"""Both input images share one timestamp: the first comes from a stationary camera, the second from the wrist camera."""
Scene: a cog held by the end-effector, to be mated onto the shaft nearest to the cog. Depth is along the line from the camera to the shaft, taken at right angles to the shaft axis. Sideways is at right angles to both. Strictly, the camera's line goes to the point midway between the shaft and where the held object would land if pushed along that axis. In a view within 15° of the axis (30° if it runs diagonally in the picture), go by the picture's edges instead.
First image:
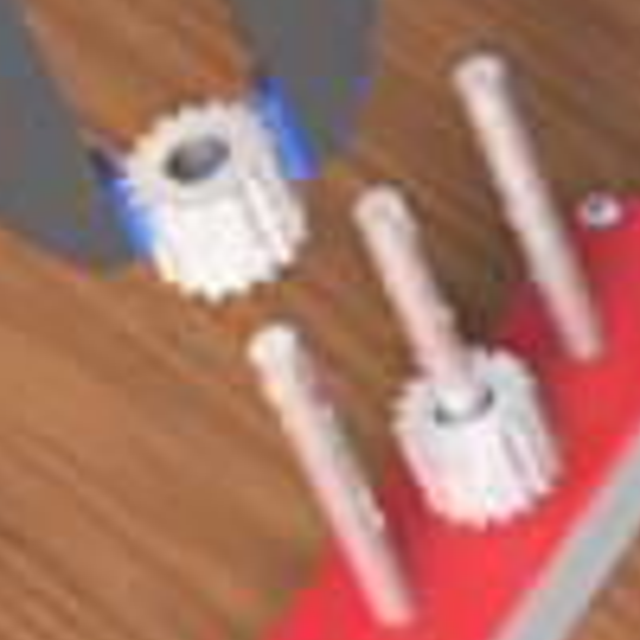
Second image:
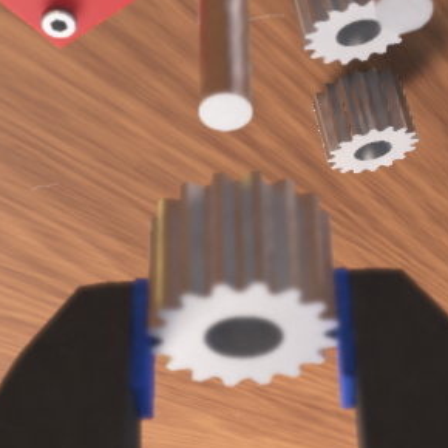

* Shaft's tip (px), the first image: (271, 345)
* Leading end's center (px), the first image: (233, 238)
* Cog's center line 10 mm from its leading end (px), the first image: (208, 185)
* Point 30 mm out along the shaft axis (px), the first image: (197, 188)
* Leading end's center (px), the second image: (240, 228)
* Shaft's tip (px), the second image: (225, 112)
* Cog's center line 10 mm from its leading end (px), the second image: (242, 300)
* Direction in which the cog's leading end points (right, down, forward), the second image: [-0.05, -0.83, 0.55]
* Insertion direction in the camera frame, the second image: [-0.05, -0.82, 0.56]
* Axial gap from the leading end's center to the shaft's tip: 19.0 mm
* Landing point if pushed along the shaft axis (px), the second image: (237, 107)
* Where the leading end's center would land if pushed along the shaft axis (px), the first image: (280, 336)

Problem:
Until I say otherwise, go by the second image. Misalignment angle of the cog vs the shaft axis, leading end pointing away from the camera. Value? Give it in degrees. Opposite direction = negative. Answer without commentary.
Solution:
-1

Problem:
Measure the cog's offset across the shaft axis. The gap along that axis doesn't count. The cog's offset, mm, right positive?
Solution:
1.5 mm

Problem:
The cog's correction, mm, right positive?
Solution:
-1.5 mm
